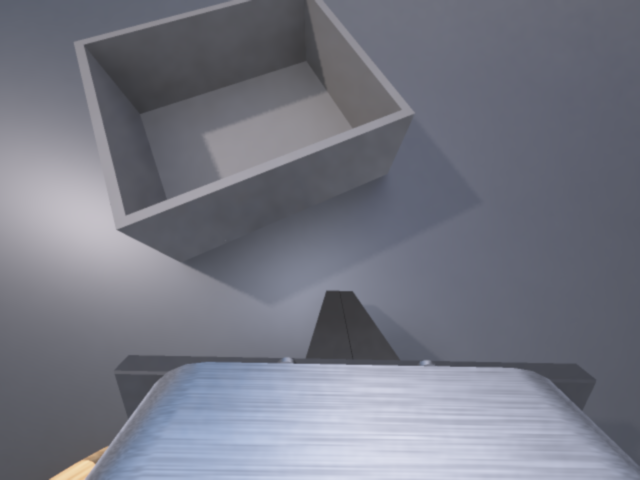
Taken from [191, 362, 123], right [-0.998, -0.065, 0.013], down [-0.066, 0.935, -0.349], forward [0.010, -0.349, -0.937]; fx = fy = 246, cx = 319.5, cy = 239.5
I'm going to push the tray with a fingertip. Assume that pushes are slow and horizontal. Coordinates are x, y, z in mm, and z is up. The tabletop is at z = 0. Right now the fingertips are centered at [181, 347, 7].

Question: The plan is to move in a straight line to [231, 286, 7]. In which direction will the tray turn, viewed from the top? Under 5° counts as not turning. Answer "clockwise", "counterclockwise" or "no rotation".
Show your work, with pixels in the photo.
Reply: The push goes from [338, 298] to [252, 179].
In the photo, it goes mostly up.
The center of mass is at [250, 123]. Projected to the push's height, it's at [253, 134].
The push's line passes left of the center of mass.
Pushing up, left of the center of mass, turns it clockwise.
Answer: clockwise

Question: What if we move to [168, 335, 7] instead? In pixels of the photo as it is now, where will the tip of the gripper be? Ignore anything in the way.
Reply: [367, 274]

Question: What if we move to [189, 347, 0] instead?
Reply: [322, 299]
